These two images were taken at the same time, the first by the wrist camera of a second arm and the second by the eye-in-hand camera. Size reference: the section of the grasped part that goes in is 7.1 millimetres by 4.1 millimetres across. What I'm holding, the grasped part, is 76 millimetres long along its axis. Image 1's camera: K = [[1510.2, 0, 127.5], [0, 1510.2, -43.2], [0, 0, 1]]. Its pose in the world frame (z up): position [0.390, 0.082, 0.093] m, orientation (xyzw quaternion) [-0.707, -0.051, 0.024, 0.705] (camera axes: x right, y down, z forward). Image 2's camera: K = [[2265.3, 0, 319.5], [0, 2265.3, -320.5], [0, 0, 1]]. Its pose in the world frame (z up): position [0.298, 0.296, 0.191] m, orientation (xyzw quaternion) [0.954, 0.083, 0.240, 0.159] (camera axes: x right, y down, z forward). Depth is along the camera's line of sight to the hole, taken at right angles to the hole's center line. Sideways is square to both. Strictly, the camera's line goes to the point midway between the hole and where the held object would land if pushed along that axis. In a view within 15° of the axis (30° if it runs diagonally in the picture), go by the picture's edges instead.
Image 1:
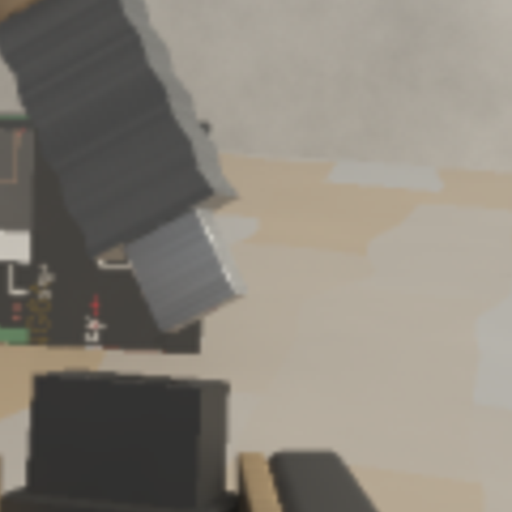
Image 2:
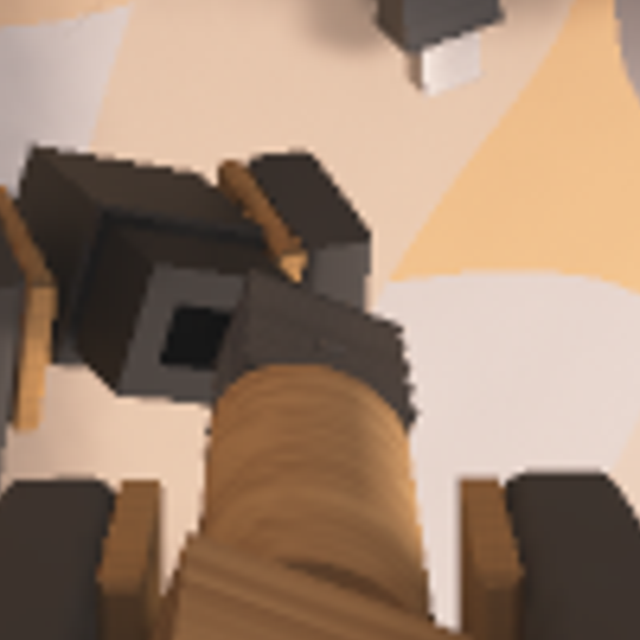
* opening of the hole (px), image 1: (133, 377)
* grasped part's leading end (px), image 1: (205, 313)
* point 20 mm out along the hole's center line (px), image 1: (148, 123)
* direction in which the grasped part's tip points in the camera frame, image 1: [0.41, 0.85, -0.32]
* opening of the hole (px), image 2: (211, 339)
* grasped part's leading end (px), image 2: (309, 317)
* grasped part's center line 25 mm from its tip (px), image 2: (310, 424)
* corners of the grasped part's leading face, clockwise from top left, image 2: (274, 275), (362, 308), (343, 359), (255, 326)
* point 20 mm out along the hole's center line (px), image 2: (335, 452)
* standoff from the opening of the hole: 5 mm
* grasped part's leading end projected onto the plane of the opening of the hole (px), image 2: (277, 292)
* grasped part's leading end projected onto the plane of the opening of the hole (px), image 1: (202, 379)
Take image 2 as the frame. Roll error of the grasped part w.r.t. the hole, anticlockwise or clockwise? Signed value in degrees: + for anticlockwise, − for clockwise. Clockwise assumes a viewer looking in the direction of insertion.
-4
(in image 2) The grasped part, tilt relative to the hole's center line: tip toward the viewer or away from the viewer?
away
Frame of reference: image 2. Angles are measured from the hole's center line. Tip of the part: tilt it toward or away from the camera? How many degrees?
Toward, 26°
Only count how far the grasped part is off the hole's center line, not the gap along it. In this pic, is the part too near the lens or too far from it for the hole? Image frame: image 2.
Too far
